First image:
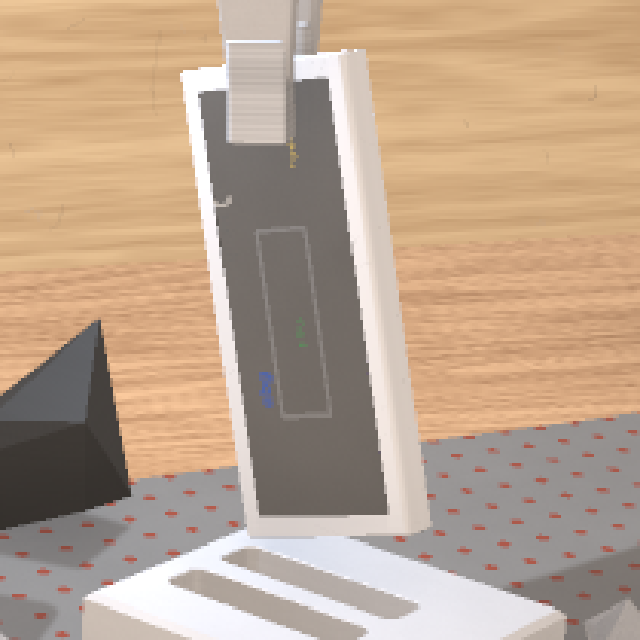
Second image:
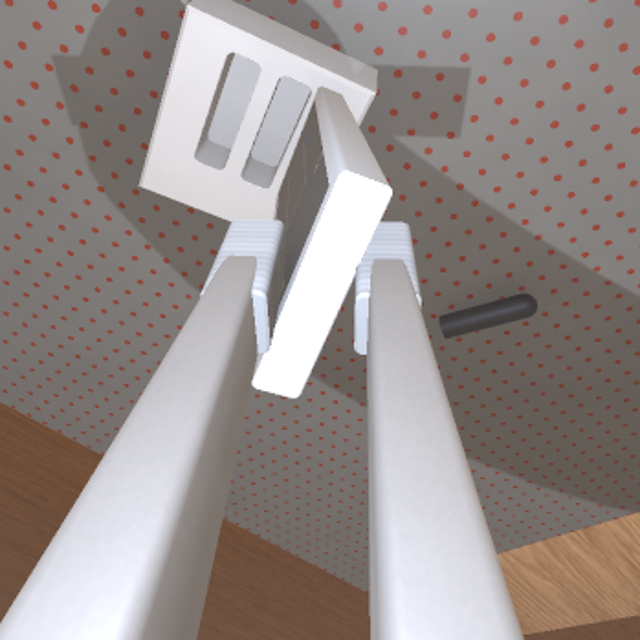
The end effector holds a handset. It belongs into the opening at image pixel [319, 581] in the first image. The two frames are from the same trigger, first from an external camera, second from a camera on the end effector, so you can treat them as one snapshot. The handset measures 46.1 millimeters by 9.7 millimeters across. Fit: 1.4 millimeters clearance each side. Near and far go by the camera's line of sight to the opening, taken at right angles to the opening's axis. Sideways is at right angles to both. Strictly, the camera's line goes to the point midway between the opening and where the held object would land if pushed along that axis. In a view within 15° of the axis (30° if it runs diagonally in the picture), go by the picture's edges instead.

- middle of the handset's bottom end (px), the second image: (308, 148)
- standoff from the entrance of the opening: 6.6 mm
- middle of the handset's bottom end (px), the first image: (338, 532)
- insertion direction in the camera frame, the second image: [0.05, -0.57, 0.82]
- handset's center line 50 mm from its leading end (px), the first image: (307, 317)
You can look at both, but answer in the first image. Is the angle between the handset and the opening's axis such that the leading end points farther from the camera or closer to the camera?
closer
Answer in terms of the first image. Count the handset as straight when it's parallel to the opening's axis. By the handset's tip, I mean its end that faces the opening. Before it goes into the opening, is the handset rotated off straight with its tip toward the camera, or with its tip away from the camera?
It's rotated with its tip toward the camera.
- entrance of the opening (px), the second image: (274, 136)
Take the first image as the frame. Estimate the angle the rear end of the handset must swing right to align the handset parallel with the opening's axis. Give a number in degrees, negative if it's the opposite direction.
+12.2
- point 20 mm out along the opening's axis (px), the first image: (325, 498)
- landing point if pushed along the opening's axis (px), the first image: (336, 559)
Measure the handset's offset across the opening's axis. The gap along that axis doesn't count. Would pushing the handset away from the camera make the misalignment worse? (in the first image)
Yes
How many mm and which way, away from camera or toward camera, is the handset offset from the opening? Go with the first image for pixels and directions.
13.8 mm away from the camera.
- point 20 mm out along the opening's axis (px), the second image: (263, 162)
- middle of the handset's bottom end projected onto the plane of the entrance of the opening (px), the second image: (311, 140)
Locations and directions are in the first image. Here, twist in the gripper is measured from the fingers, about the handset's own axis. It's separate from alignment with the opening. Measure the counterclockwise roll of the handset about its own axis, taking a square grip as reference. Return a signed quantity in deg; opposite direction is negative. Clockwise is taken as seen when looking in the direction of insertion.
-21.6
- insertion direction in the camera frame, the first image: [-0.05, 0.95, 0.30]
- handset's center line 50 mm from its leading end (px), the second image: (311, 190)
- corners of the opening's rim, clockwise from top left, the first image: (217, 558), (250, 543), (424, 604), (392, 620)
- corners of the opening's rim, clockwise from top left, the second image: (280, 74), (313, 89), (268, 190), (239, 179)
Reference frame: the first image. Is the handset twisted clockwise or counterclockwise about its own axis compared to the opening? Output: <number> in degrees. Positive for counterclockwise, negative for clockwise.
+2.0
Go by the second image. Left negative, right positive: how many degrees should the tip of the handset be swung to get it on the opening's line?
3.2°
